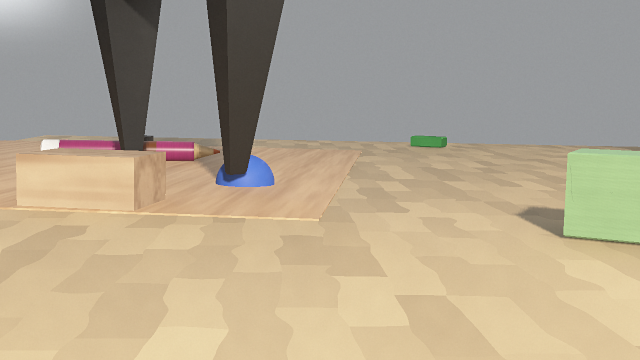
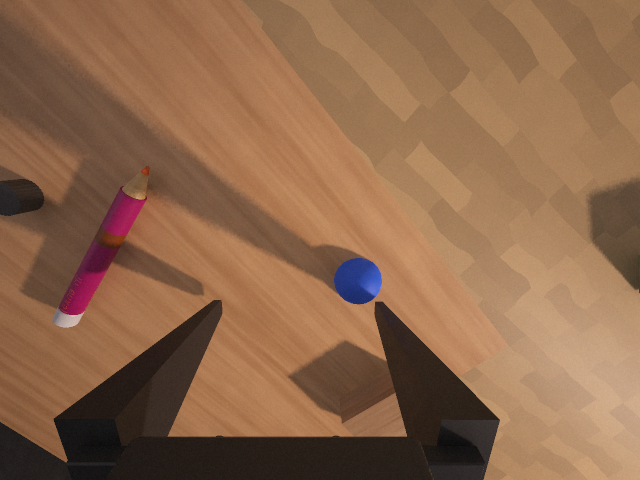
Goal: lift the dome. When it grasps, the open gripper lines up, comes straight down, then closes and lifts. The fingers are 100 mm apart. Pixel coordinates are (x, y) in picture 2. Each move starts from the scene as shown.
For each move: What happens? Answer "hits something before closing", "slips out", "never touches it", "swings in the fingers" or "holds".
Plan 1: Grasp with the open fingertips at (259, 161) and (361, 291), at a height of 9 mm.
hits something before closing
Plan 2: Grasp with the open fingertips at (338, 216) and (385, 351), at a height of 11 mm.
slips out
